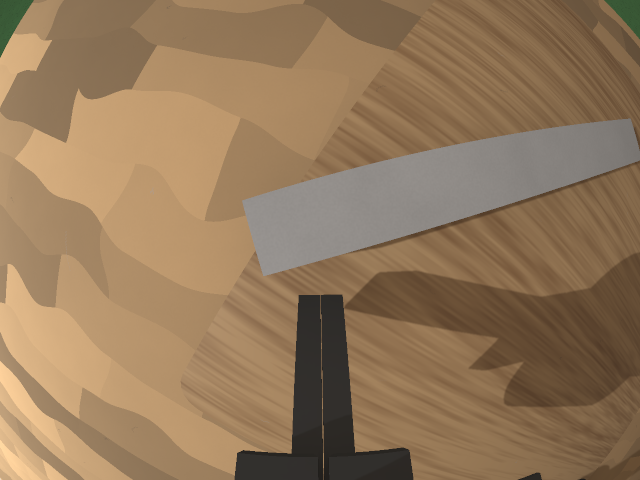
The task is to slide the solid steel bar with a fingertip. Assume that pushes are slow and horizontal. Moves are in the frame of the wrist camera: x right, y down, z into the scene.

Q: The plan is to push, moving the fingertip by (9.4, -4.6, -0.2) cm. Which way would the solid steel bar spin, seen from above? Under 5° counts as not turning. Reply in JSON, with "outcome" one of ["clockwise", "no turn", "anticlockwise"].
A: {"outcome": "no turn"}
